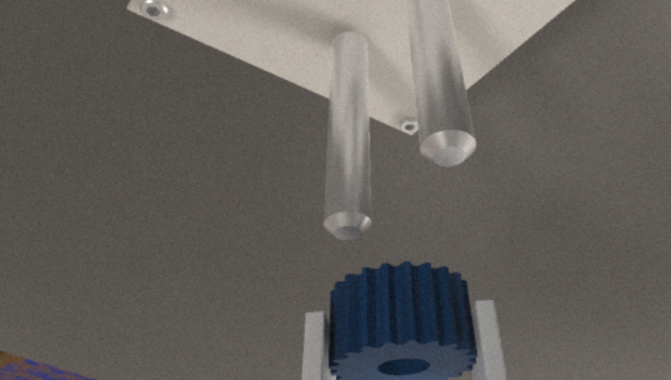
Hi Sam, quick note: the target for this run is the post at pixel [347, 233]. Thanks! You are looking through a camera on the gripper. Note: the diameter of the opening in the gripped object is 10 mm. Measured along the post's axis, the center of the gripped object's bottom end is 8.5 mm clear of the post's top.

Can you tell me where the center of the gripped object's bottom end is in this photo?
[399, 292]
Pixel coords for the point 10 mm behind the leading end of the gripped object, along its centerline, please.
[402, 344]
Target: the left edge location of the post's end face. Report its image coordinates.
[333, 233]
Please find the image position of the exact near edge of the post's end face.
[347, 226]
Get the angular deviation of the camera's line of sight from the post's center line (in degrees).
62°
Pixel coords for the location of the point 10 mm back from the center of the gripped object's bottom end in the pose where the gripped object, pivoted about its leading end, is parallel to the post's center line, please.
[402, 344]
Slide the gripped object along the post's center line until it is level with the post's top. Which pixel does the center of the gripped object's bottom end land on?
[397, 253]
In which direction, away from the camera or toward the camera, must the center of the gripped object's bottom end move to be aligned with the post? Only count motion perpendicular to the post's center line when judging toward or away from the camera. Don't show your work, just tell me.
Toward
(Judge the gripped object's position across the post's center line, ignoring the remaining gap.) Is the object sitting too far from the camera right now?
Yes
